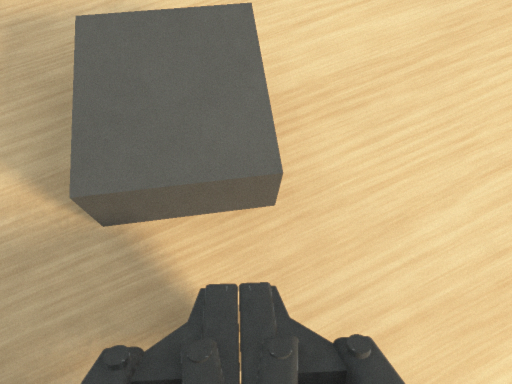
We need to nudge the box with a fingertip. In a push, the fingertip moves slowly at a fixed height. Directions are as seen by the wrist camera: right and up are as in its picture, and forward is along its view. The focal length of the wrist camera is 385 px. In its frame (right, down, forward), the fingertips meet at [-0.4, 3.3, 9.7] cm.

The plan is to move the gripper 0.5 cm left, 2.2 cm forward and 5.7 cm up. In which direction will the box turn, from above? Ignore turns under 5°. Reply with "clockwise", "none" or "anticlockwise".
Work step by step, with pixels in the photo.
The push goes from [239, 322] to [227, 115].
In the photo, it goes mostly up.
The center of mass is at [178, 113]. Projected to the push's height, it's at [176, 105].
The push's line passes right of the center of mass.
Pushing up, right of the center of mass, turns it counterclockwise.
Answer: anticlockwise
